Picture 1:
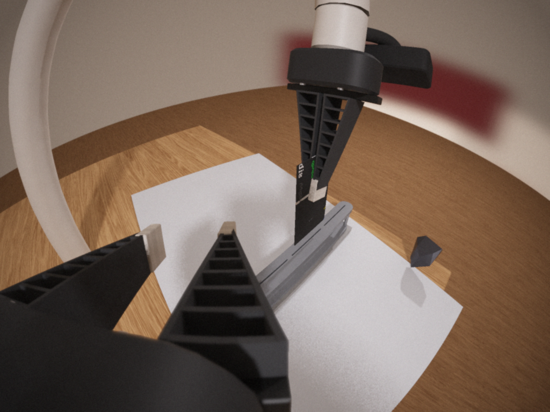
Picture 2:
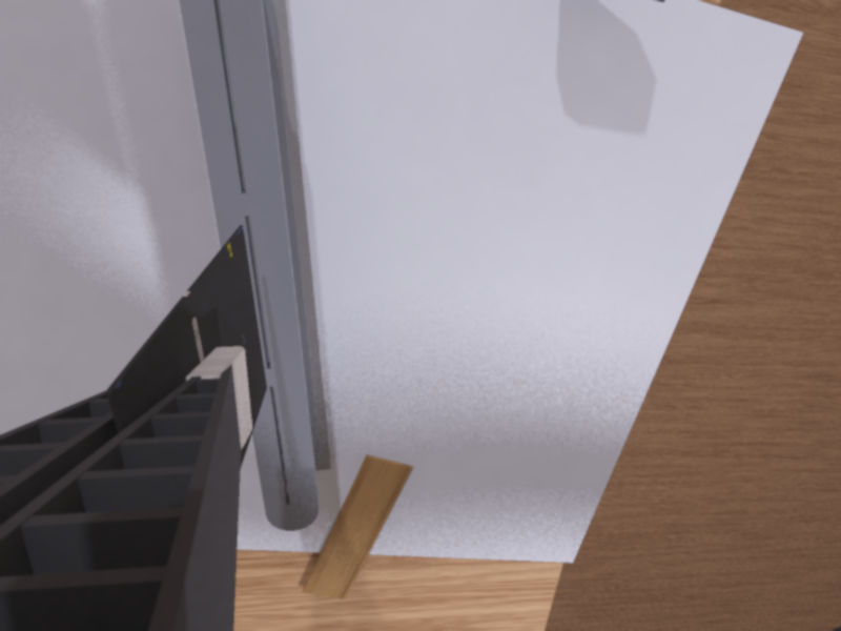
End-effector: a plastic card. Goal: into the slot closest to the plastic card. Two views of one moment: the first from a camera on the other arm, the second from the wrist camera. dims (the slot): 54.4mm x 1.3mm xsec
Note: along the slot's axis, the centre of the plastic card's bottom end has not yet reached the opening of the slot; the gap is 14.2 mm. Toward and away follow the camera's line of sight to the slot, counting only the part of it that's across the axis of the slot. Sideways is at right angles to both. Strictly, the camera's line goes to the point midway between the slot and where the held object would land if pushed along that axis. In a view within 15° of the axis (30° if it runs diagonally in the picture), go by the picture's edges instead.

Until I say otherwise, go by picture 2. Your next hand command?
Swing the plastic card's rear end 3.9° right, pivoting on its tip. Move the plastic card 1 mm away from the camera. Then guide it straight in.
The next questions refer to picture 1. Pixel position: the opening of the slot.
[307, 241]
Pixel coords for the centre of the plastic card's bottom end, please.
[310, 231]
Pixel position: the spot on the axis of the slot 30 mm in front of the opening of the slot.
[311, 220]
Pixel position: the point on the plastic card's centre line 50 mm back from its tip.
[313, 190]
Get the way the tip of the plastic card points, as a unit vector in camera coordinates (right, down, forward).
[0.02, 0.81, 0.59]
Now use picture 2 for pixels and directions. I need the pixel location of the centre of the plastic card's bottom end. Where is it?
[254, 312]
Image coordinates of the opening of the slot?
[258, 297]
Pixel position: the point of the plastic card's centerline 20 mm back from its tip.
[239, 342]
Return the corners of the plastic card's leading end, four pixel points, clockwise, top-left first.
[240, 229], [243, 229], [266, 384], [263, 384]
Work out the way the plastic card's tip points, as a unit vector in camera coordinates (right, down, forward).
[-0.07, -0.42, 0.90]
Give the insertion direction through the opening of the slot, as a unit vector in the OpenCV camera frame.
[-0.15, -0.41, 0.90]
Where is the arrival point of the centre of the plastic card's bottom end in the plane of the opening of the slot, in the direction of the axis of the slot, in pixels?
[259, 294]
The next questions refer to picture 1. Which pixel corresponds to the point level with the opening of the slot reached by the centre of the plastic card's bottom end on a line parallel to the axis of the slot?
[308, 240]
